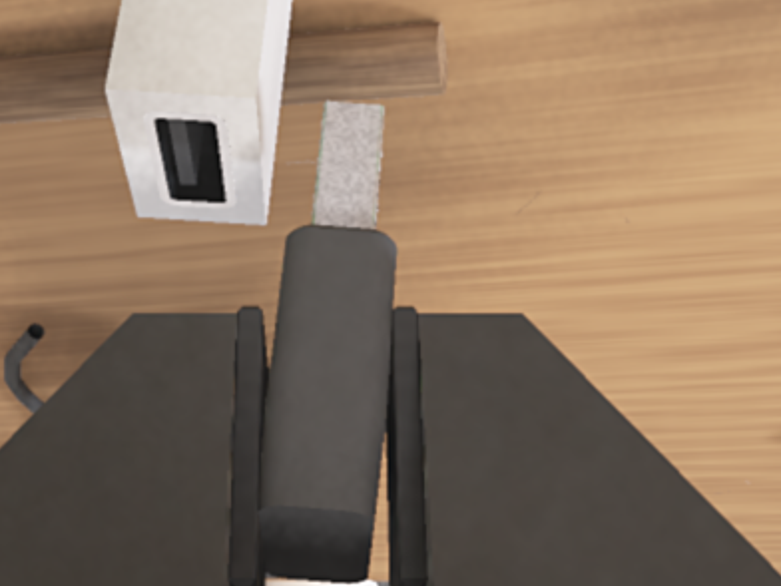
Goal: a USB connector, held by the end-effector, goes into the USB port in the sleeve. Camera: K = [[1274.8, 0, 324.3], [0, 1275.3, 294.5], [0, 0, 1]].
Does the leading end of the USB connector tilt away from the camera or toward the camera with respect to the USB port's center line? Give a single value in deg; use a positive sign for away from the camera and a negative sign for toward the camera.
3

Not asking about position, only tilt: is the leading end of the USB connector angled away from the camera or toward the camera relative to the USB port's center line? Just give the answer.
away

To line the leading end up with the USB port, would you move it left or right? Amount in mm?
left, 13 mm

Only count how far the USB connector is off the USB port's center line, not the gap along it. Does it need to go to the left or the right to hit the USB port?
left

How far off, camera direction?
8 mm too close to the camera.

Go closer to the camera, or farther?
Farther.

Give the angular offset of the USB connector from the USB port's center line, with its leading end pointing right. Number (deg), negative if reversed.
1

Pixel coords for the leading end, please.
[352, 149]

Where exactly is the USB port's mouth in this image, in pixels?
[191, 162]

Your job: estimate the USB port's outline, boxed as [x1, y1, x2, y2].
[152, 116, 227, 203]

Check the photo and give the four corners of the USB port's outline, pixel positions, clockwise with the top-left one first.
[152, 116], [216, 120], [227, 203], [169, 199]

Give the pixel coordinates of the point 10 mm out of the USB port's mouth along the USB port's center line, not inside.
[176, 267]

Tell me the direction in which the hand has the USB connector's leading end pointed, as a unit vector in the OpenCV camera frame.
[0.09, -0.86, 0.50]

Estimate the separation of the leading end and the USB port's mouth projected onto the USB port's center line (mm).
2 mm
